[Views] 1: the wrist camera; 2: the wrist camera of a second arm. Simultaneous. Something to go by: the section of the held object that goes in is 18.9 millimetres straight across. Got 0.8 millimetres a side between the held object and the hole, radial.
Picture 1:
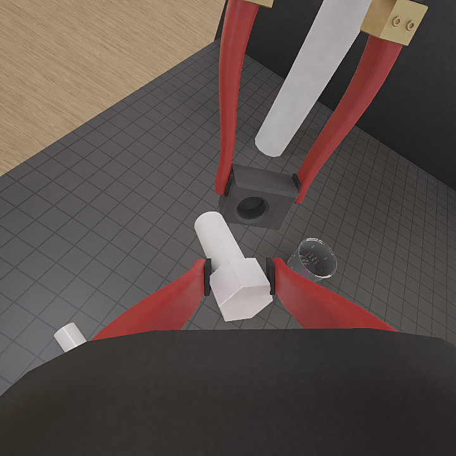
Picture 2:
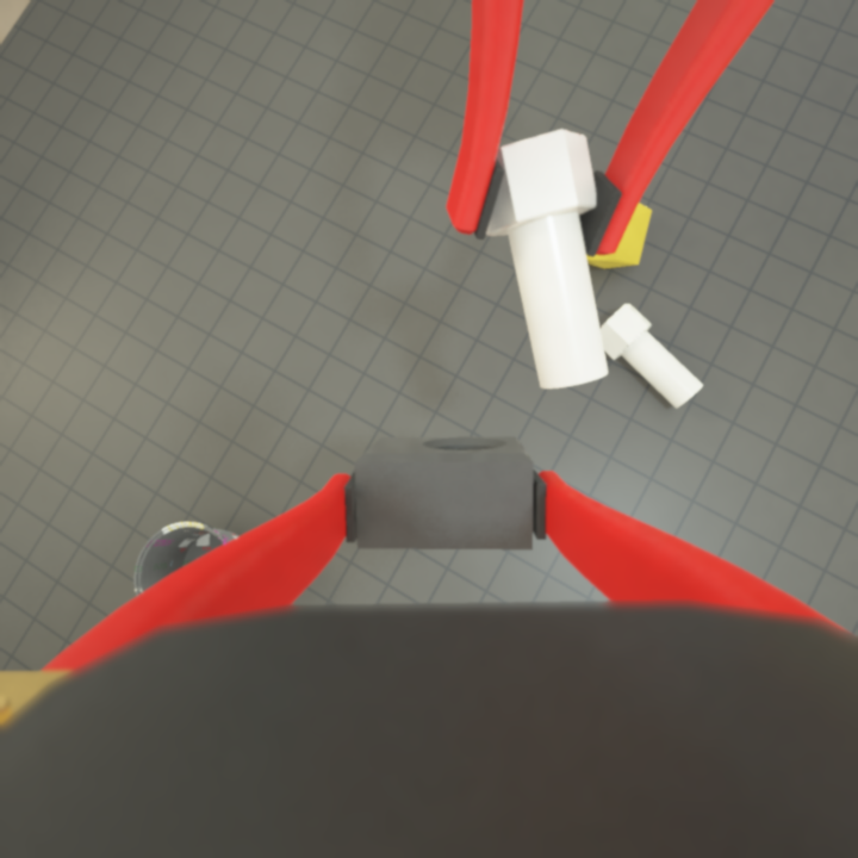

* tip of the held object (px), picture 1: (209, 223)
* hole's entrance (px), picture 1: (251, 210)
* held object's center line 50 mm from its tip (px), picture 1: (238, 284)
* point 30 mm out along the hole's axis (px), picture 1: (259, 241)
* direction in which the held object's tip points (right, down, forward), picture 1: [-0.34, -0.63, 0.70]
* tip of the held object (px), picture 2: (573, 379)
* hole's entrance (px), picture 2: (464, 443)
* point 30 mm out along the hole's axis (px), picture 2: (463, 338)
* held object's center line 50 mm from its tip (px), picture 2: (537, 199)
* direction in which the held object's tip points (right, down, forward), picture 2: [0.24, 0.95, 0.18]
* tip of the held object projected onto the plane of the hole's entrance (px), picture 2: (572, 441)
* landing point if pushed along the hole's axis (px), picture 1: (207, 205)

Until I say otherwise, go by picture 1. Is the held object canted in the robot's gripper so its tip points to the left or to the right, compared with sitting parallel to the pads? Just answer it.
left

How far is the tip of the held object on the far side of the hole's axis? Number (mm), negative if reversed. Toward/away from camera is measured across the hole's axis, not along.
-11

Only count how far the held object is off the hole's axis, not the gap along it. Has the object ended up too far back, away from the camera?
No

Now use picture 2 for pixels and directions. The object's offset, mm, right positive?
31 mm

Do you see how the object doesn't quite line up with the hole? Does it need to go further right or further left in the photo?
It needs to go further left.

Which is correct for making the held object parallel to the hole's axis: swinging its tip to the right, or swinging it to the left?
left
